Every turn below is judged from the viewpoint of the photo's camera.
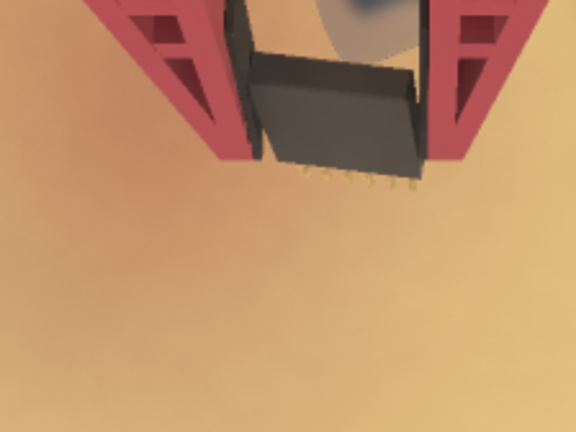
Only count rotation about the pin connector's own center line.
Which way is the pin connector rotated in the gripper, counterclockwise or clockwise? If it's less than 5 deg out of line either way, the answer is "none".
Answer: Clockwise
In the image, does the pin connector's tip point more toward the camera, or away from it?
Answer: Away
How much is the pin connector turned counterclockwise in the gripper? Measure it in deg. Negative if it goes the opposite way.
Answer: -9
